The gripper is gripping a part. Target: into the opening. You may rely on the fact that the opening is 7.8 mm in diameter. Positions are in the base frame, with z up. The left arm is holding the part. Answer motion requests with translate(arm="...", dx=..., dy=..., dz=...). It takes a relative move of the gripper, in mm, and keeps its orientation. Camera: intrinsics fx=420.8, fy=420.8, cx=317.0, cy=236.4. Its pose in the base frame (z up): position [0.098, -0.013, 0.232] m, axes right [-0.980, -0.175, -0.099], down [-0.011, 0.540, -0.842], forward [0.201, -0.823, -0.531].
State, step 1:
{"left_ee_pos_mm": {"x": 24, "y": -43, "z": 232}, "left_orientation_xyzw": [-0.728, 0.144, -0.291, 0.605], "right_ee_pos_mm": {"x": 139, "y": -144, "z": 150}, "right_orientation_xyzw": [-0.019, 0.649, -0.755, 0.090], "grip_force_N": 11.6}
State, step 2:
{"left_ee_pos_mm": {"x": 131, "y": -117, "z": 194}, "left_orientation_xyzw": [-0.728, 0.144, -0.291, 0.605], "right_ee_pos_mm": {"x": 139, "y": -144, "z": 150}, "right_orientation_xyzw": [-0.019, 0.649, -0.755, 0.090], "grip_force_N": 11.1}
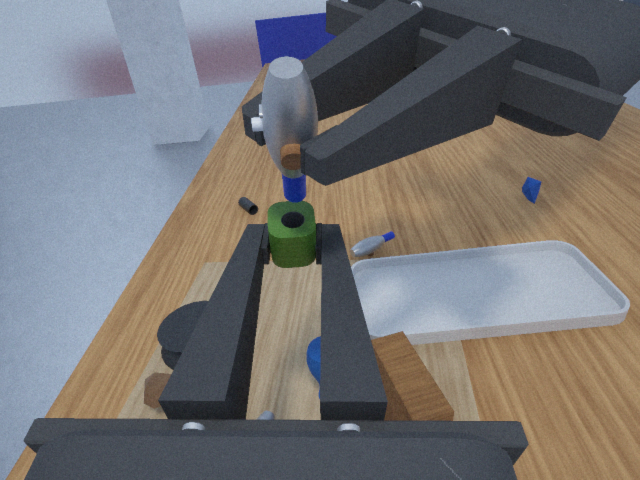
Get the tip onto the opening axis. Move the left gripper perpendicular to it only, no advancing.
translate(arm="left", dx=1, dy=1, dz=0)
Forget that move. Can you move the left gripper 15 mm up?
translate(arm="left", dx=0, dy=0, dz=15)
